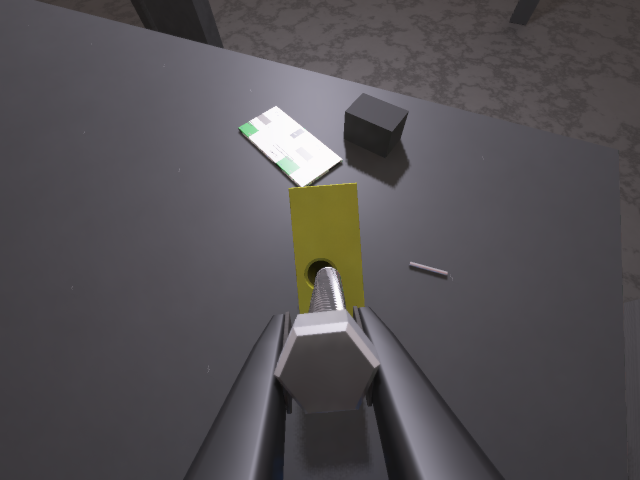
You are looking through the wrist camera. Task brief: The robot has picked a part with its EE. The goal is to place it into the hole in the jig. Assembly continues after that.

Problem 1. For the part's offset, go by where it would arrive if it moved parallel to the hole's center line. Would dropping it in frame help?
No
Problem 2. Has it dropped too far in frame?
Yes
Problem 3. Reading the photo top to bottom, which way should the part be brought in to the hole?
Toward the top
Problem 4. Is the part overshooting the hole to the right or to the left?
right
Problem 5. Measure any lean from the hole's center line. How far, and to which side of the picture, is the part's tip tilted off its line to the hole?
3° to the right
